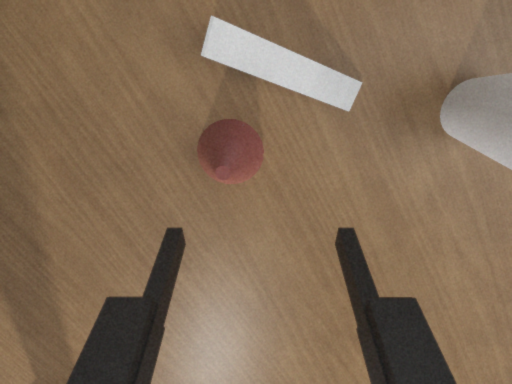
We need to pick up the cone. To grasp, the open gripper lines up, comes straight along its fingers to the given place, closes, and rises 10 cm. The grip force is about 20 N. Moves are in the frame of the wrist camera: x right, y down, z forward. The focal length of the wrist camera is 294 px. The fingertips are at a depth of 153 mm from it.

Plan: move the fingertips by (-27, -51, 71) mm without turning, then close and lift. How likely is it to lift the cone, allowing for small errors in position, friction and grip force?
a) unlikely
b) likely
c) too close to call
c

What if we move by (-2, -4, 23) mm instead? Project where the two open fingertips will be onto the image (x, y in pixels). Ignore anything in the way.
(189, 222) and (322, 222)

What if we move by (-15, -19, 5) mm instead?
(159, 199) and (306, 198)
